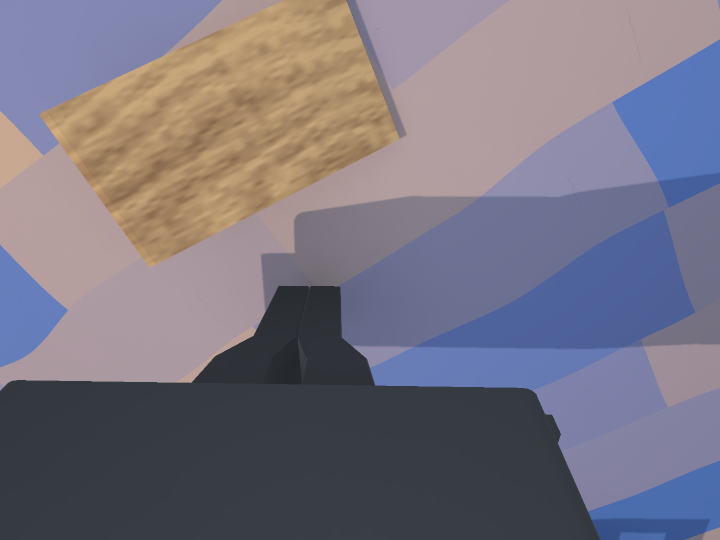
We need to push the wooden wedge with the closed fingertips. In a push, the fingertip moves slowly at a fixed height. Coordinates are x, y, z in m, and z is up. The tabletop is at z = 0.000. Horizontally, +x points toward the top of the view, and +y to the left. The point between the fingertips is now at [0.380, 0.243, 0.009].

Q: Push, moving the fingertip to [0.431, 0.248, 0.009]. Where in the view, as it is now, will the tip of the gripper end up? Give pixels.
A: [283, 155]

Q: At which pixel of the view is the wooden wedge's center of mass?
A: [213, 139]

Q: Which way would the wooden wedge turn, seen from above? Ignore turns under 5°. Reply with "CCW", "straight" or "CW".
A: CCW
